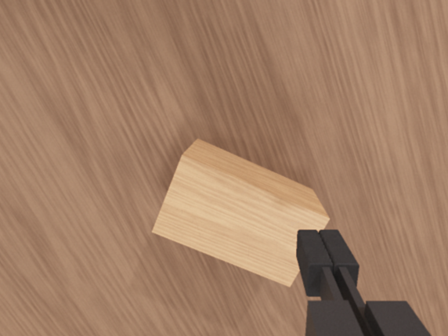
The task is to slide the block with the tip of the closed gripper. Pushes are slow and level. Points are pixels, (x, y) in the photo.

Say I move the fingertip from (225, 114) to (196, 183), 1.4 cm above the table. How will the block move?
It slides, and turns counterclockwise by about 30° (seen from above).
